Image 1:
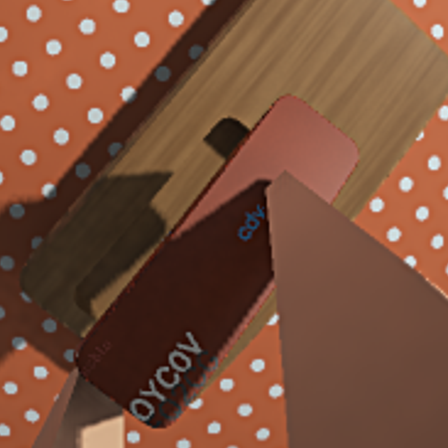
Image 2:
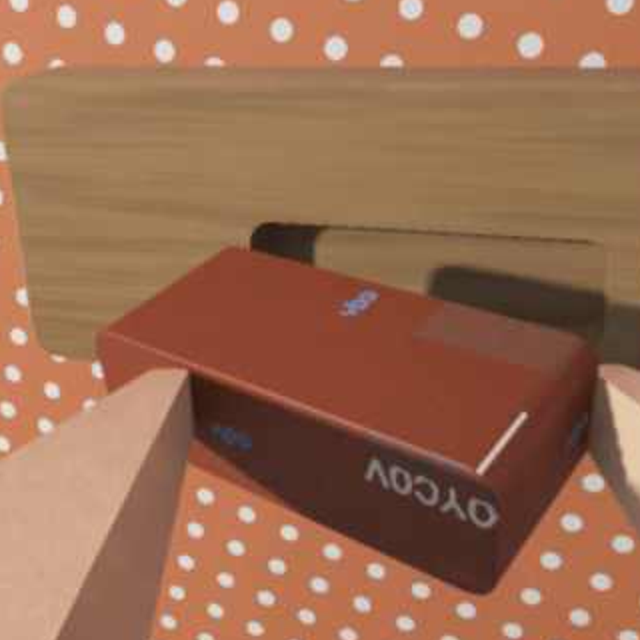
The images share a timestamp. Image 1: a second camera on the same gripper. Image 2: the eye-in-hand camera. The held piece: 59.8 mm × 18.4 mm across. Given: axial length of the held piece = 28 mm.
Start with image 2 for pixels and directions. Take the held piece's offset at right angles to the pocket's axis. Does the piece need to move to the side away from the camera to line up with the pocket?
Yes
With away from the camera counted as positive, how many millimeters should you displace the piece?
2.5 mm
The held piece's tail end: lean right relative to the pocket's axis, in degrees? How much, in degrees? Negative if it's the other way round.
-15.7
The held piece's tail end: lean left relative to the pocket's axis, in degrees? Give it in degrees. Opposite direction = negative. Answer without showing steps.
15.7
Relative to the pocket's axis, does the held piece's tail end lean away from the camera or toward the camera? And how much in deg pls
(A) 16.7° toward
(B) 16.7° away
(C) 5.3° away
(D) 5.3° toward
B
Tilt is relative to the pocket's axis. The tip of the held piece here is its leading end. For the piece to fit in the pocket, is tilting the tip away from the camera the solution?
Yes
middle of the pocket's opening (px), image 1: (176, 231)
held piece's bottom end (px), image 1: (196, 271)
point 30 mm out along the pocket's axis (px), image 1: (187, 264)
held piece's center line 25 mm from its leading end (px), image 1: (227, 254)
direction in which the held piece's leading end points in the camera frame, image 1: [-0.19, 0.41, 0.89]
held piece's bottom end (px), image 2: (387, 339)
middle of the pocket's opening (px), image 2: (418, 284)
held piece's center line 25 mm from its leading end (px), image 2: (281, 438)
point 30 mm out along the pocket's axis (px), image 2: (385, 360)
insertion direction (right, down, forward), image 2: [0.31, -0.38, 0.87]
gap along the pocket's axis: 28.9 mm
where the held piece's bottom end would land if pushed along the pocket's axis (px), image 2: (419, 269)
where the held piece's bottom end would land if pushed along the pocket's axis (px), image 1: (184, 238)
